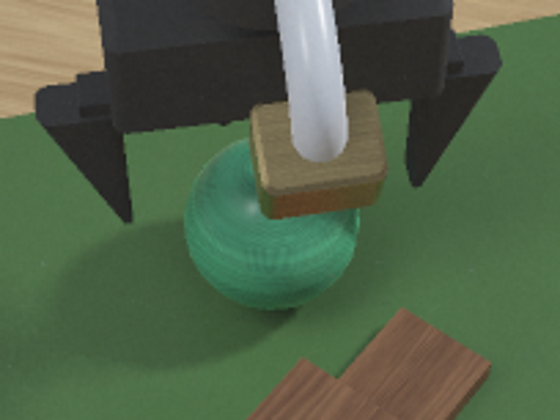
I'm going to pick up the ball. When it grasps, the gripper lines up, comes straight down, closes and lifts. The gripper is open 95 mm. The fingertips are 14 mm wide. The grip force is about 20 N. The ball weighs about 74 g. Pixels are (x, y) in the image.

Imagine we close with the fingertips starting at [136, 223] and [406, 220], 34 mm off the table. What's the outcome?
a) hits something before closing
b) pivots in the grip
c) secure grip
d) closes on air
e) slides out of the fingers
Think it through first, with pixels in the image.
Way in: clear.
The fingers overlap it by 28 mm from their tips.
Width at the pads: 61 mm
Once gripped, the pads press on it about 10° from head-on.
Weight: about 74 g
Center of mass: [271, 222], 2 mm horizontally from the middle of where it's gripped
The pads can hold that.
Answer: c
